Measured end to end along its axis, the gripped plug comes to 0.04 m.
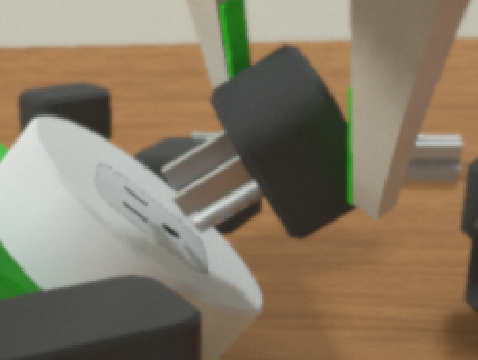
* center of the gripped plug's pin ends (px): (183, 208)
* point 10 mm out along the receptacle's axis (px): (179, 184)
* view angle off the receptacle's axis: 76°
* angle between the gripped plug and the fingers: 74°
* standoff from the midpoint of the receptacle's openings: 6 mm
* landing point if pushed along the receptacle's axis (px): (166, 228)
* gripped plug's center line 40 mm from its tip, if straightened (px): (301, 72)
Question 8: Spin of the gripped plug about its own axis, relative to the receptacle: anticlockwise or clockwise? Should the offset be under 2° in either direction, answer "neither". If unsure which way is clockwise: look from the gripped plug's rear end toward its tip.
anticlockwise
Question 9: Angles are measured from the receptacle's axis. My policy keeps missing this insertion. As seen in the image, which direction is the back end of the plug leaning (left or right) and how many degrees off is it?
Right, 18 degrees
